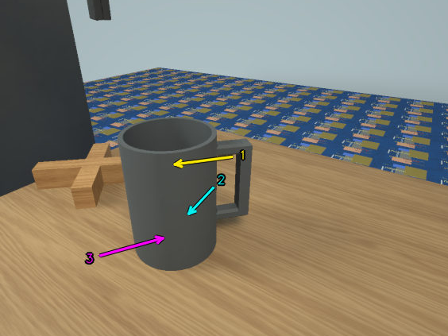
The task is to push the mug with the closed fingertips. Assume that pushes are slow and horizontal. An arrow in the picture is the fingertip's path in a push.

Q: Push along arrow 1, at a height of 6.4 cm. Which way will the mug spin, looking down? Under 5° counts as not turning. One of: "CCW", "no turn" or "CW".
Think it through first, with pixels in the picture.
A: The push goes from [232, 156] to [175, 164].
In the picture, it goes mostly left.
The center of mass is at [181, 196]. Projected to the push's height, it's at [179, 174].
The push's line passes above the center of mass.
Pushing left, above the center of mass, turns it counterclockwise.
Answer: CCW
